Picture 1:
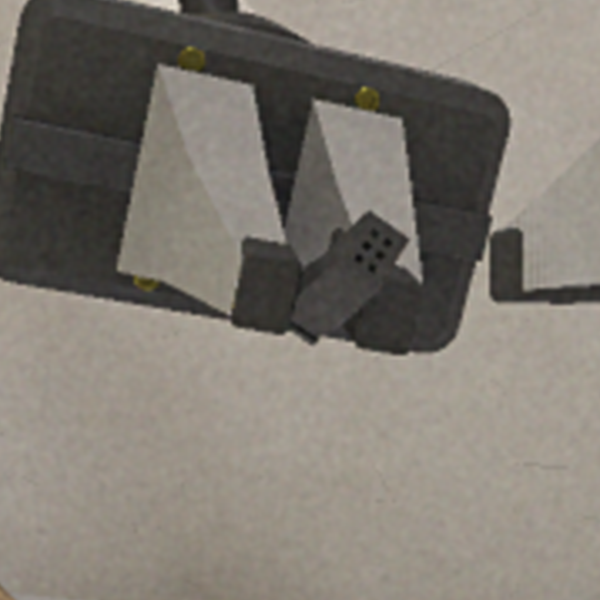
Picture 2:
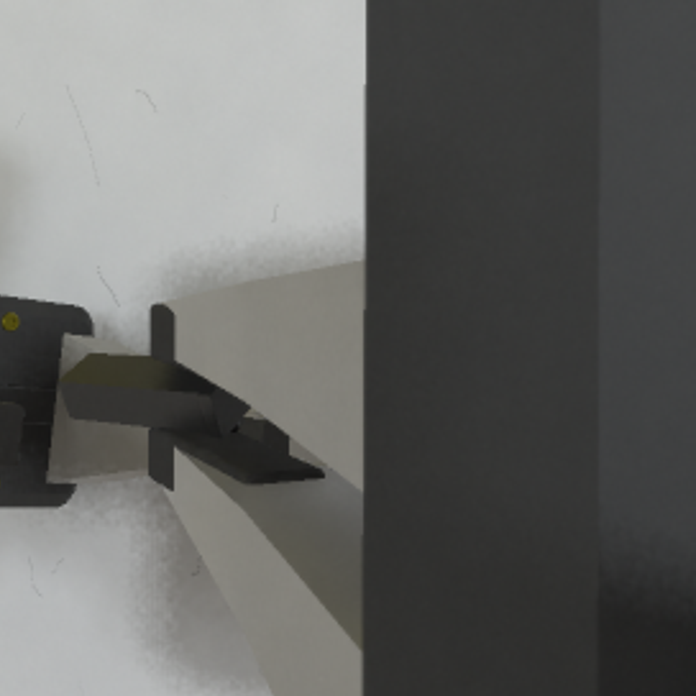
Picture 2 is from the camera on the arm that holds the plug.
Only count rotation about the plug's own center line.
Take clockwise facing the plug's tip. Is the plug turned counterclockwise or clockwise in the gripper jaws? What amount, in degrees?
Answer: Clockwise, 25°
